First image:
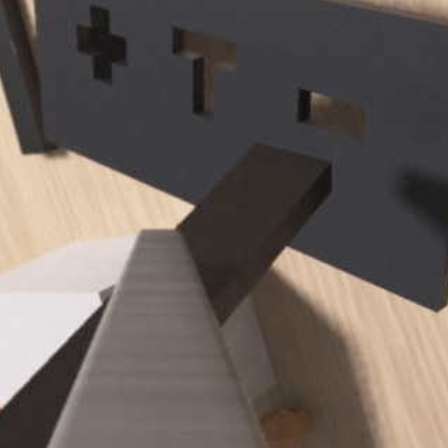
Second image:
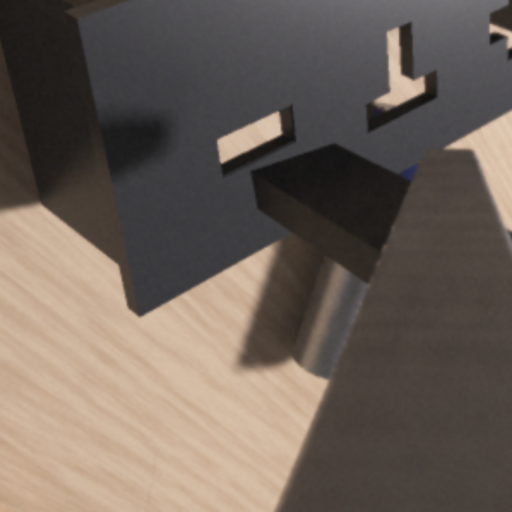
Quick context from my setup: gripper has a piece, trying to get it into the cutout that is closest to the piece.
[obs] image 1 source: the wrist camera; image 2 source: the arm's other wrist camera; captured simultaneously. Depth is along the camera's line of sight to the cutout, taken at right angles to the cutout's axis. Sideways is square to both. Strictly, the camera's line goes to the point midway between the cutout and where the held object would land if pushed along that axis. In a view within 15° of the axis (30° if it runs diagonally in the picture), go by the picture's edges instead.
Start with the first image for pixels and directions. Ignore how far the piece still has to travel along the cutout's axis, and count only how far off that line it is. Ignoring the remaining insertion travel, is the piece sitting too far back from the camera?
No.
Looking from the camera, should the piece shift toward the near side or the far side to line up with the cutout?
Far side
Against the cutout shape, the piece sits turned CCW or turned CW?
CW
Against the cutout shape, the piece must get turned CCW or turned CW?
CCW
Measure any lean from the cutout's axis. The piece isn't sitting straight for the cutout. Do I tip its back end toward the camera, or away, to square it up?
Away
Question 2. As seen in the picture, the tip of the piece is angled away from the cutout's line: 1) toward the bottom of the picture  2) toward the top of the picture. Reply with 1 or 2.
2
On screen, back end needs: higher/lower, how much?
Higher, 16.2°
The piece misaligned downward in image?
Yes
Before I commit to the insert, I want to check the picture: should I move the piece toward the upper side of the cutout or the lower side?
Move it toward the upper side in the picture.
